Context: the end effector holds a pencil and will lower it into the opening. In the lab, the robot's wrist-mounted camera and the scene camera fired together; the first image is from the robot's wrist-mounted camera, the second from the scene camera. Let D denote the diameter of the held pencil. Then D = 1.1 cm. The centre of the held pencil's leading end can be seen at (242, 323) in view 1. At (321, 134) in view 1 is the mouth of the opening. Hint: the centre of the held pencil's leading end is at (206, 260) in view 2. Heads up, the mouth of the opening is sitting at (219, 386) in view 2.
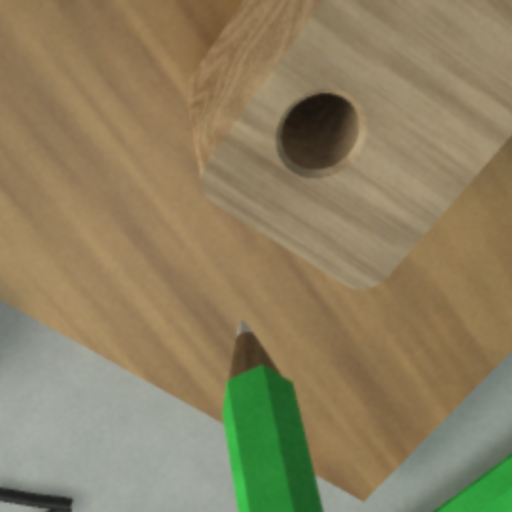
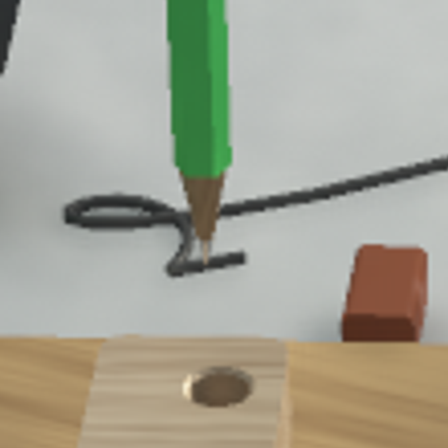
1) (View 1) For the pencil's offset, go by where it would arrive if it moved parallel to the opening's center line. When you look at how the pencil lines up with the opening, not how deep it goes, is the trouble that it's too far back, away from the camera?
Yes
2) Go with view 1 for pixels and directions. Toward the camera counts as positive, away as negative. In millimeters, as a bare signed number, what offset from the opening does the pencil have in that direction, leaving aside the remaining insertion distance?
-20
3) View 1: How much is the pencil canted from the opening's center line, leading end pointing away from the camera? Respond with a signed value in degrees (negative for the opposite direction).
1
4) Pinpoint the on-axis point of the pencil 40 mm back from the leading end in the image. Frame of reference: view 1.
(271, 471)
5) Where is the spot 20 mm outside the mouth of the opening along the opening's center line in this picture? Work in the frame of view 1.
(341, 195)
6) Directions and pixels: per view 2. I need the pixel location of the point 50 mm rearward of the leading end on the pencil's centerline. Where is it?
(197, 31)
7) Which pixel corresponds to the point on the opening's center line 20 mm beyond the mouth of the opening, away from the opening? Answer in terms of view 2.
(214, 296)
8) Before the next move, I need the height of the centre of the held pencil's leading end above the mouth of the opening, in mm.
11 mm
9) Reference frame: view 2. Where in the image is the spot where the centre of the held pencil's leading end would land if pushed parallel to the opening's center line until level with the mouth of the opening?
(208, 308)
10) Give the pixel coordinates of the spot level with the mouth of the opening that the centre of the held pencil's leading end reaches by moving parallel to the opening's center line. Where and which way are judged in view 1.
(235, 288)
